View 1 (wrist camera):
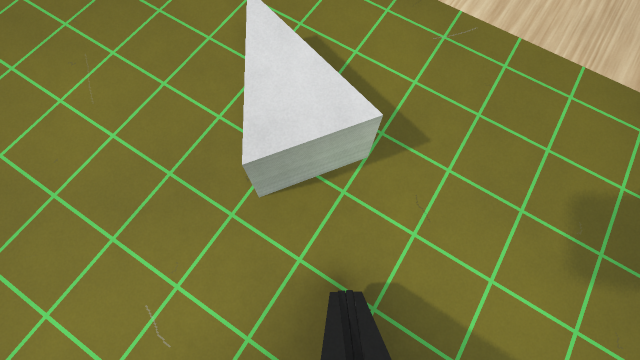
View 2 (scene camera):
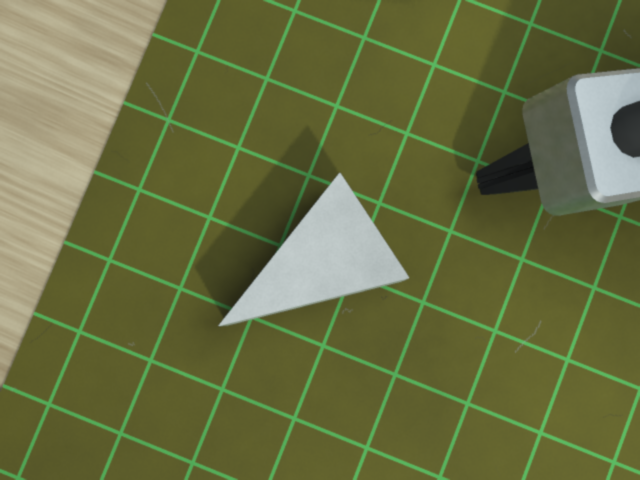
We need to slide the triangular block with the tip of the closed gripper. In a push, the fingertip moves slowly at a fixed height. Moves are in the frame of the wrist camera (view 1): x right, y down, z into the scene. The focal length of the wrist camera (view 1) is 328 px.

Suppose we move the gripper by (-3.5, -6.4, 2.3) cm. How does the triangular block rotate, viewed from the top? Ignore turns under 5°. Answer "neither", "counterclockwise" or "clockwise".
clockwise

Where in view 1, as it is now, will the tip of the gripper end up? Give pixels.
(253, 121)

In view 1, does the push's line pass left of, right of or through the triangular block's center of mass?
Left of it
